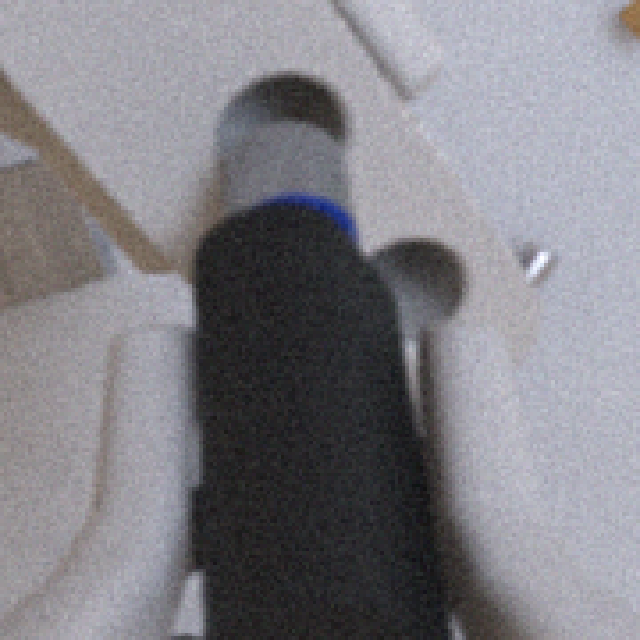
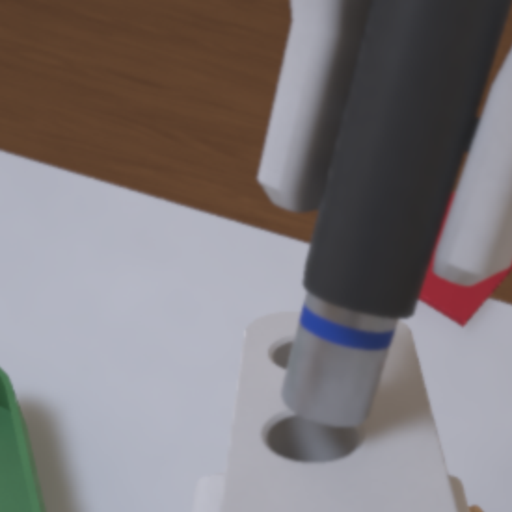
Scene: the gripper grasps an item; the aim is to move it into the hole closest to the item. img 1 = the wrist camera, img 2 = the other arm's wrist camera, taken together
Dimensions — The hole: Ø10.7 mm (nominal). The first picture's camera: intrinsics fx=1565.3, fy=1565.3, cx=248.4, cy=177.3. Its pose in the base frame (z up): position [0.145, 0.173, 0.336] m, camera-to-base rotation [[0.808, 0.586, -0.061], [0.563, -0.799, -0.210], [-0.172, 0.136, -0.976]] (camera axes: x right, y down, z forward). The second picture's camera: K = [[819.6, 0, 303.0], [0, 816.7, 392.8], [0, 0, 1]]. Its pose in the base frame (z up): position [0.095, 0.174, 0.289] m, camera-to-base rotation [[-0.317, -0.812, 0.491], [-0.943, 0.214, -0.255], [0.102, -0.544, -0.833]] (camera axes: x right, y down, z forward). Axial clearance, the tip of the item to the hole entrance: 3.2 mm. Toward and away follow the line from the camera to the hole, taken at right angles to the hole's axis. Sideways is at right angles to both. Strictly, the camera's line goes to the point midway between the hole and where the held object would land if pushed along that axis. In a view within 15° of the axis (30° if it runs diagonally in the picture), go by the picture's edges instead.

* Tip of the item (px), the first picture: [284, 169]
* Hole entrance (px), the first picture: [283, 138]
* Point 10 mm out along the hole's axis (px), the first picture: [309, 190]
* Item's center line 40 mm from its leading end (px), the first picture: [326, 577]
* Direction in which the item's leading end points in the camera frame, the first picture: [-0.05, -0.64, 0.77]
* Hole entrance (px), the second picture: [313, 433]
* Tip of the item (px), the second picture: [324, 406]
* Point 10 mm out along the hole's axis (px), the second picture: [313, 355]
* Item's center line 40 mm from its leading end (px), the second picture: [429, 32]
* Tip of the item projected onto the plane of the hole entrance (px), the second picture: [323, 429]
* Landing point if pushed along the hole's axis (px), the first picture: [276, 152]
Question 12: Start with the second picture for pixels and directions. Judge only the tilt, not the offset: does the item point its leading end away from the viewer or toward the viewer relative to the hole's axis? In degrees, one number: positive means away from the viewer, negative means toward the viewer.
-7
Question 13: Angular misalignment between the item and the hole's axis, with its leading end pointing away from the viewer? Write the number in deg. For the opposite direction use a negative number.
-7
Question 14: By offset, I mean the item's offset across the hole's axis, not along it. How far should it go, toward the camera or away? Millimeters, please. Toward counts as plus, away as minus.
+0.8 mm
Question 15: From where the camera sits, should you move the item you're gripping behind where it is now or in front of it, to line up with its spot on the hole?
In front
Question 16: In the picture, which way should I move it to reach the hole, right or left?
left
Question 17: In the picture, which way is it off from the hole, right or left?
right
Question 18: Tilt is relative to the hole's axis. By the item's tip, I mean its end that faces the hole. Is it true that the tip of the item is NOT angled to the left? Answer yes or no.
no
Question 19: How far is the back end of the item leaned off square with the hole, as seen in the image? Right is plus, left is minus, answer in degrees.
14°
